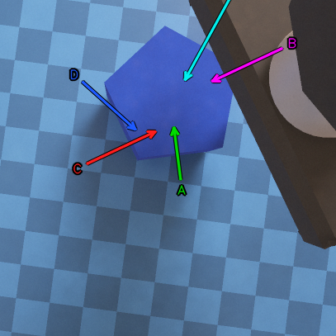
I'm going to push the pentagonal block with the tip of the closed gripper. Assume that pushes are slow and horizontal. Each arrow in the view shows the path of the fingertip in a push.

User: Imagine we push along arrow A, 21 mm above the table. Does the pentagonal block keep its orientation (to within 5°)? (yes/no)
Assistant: yes
